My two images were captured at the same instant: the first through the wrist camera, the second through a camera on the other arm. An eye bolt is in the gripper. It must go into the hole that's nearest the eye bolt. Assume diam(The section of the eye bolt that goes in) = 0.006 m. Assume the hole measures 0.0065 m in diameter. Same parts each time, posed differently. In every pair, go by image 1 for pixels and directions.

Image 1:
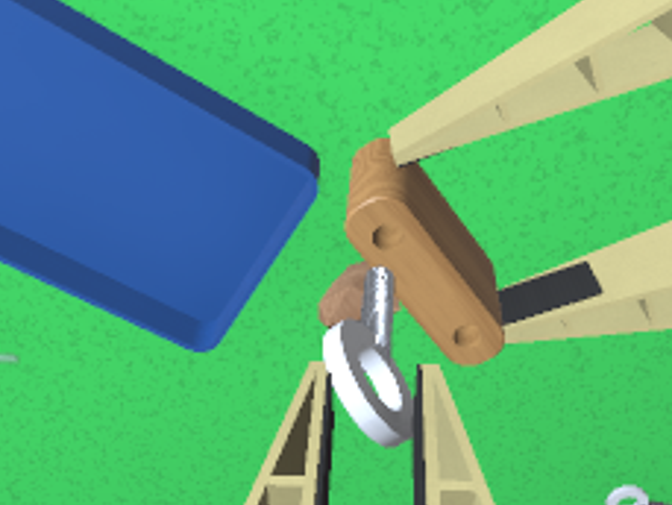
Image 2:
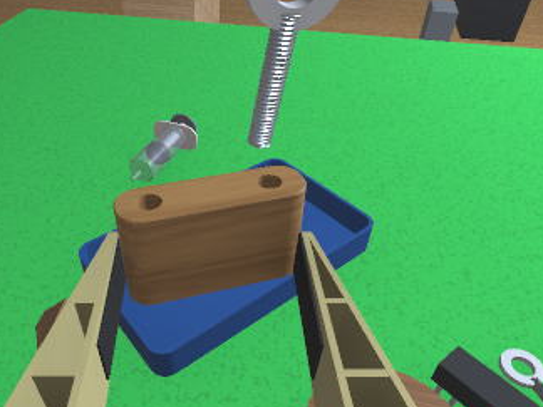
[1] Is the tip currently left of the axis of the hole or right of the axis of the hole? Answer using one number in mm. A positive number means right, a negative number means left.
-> -1.3
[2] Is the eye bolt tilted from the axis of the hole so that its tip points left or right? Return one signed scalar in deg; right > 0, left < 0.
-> 1
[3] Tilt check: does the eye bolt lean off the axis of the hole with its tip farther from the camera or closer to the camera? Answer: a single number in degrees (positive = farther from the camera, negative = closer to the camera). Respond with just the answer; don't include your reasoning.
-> 9

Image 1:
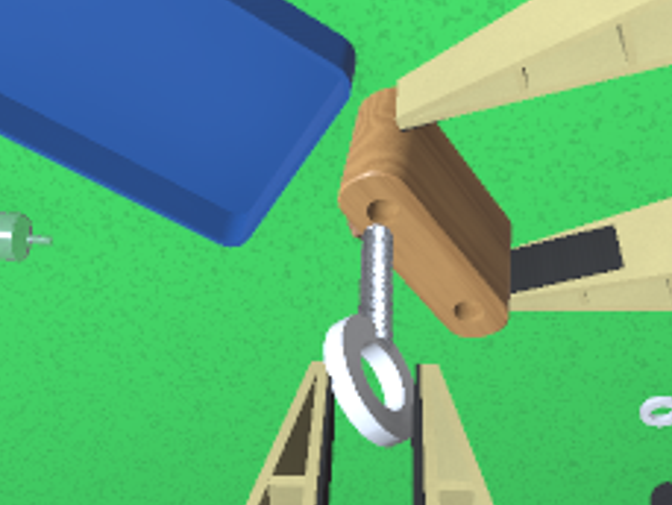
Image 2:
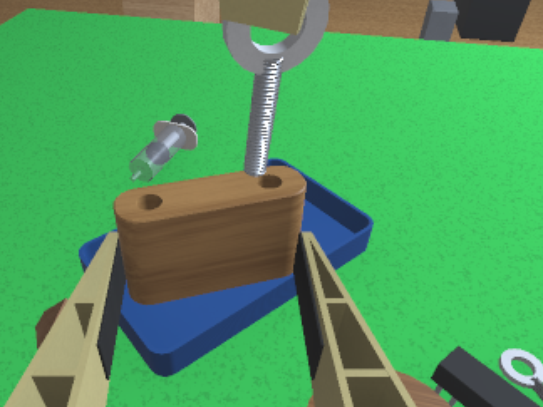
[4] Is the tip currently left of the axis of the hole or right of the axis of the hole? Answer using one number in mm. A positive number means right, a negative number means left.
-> -0.4
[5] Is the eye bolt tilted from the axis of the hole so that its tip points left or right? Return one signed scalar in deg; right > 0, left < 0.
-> -5
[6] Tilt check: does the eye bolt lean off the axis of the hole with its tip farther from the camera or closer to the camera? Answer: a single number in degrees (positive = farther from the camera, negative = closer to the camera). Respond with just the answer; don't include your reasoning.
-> 7

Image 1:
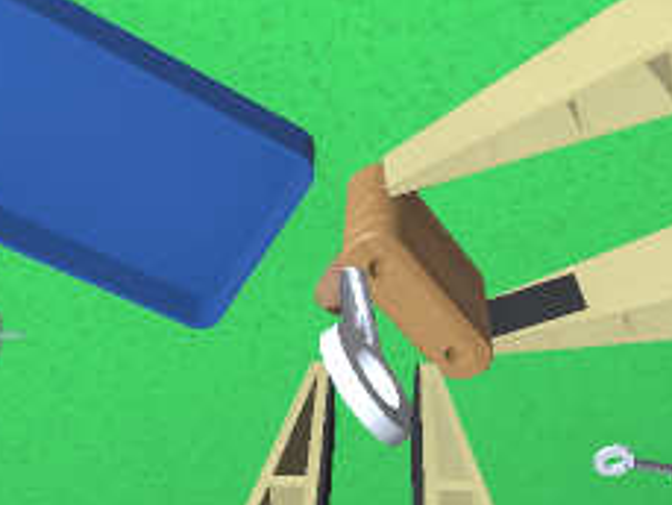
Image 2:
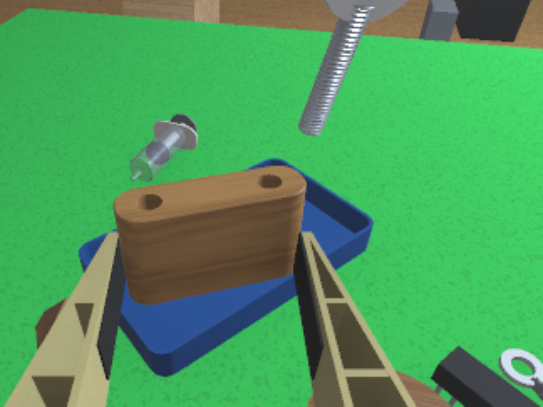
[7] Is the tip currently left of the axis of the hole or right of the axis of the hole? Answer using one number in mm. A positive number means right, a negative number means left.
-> -6.1
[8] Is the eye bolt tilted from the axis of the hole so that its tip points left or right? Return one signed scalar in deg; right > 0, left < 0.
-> -6
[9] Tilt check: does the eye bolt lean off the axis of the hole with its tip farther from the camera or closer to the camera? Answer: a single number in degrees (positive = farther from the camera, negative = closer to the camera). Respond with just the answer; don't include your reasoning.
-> 14

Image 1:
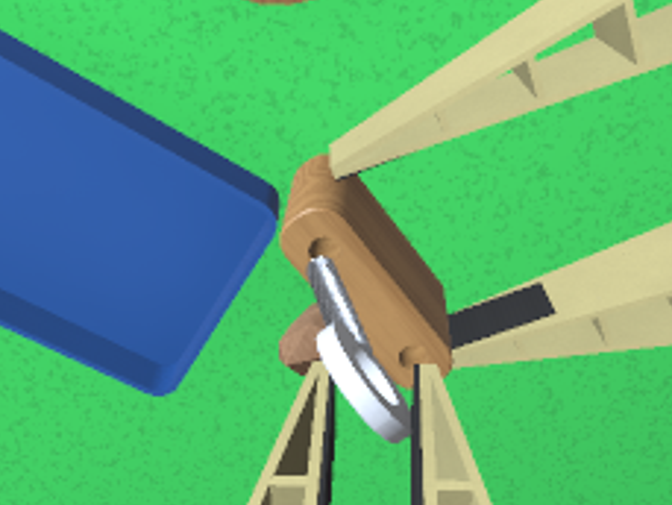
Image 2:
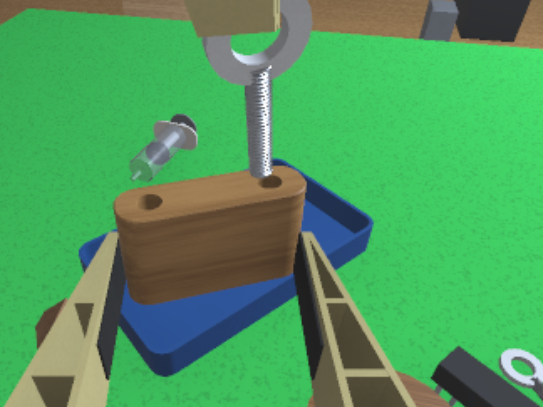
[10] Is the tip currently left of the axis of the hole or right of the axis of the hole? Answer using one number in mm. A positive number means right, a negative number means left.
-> -0.4
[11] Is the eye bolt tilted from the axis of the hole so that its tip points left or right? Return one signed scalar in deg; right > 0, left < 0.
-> -14
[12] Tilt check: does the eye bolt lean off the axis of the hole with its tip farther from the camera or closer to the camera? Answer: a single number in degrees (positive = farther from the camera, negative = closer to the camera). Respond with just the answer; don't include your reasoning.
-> 3

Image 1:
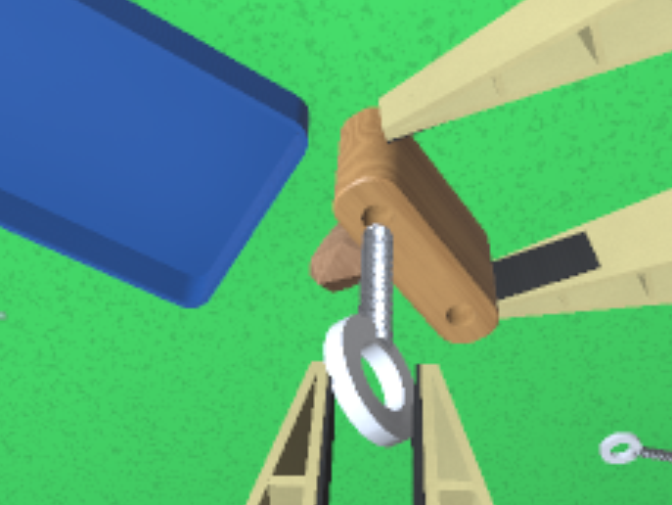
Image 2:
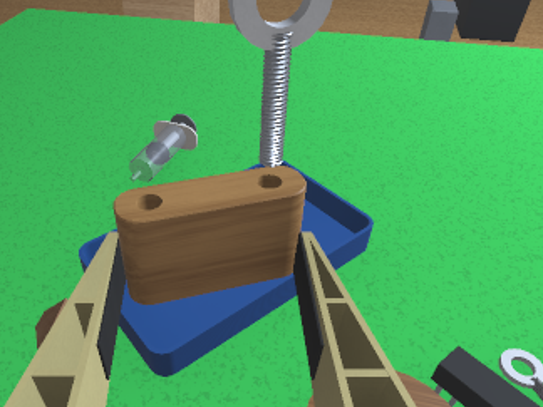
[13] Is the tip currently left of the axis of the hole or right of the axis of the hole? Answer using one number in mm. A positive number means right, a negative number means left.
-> 0.0
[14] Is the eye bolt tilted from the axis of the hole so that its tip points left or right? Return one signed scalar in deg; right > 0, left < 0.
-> 0
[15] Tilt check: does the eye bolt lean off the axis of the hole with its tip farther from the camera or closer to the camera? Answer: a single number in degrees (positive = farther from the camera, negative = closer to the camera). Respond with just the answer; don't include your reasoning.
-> 0
